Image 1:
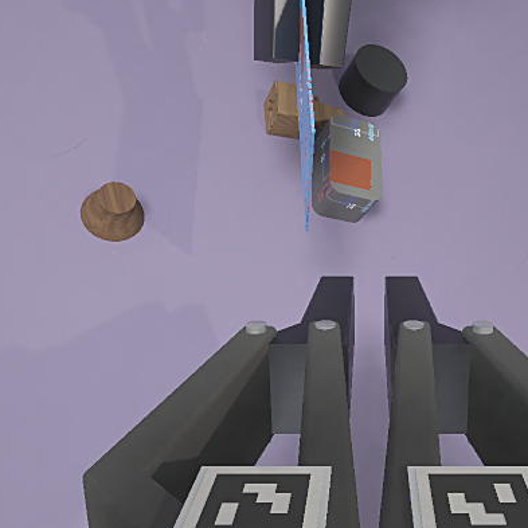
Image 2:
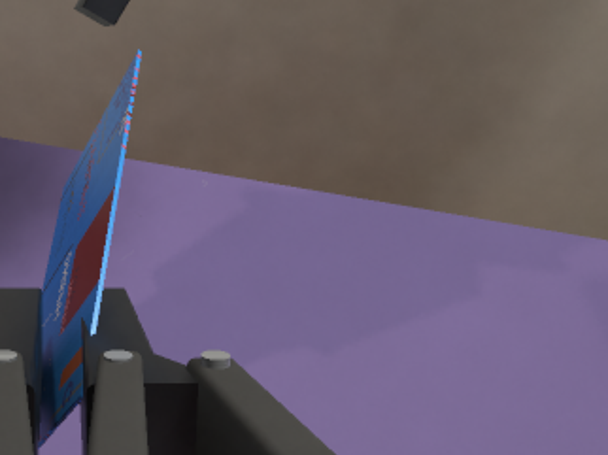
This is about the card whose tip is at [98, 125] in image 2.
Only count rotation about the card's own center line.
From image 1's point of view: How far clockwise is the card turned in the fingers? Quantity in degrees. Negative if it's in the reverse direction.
-18
